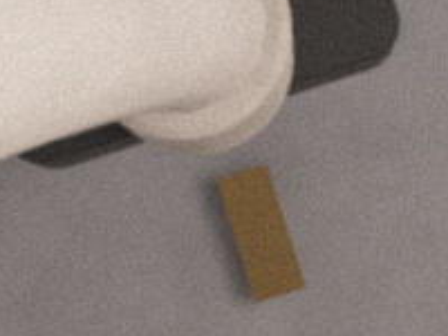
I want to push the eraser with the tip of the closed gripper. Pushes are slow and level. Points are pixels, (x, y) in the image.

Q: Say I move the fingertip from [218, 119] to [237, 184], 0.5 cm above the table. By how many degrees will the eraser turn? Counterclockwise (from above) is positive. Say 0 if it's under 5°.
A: 0
